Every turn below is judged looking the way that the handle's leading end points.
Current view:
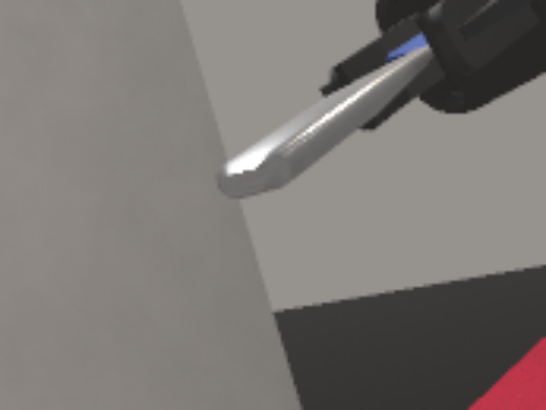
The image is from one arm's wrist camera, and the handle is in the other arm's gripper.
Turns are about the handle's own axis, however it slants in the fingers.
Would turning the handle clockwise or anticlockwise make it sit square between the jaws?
clockwise
